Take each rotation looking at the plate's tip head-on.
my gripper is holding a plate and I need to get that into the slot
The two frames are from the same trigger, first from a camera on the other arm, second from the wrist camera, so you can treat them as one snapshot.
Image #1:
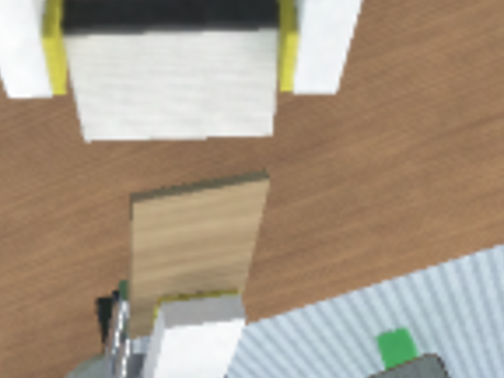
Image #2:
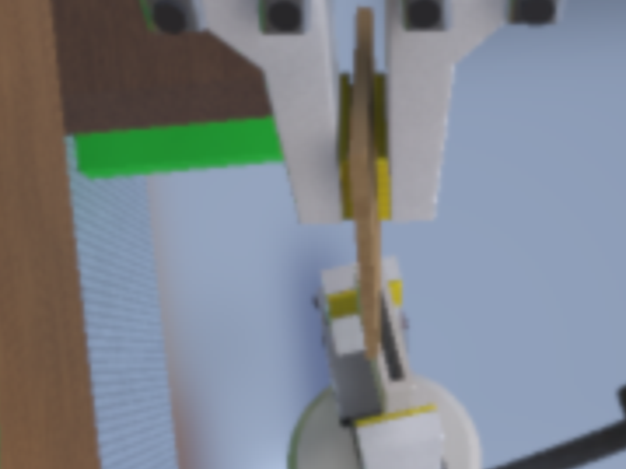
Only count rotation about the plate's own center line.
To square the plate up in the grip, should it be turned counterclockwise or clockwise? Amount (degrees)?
clockwise, 3°
